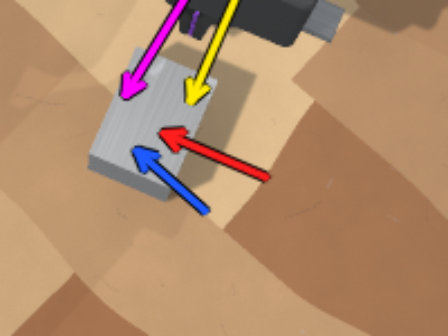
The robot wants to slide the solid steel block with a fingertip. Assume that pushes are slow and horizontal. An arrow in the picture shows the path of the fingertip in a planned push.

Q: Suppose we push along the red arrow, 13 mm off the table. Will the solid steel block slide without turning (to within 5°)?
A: Yes
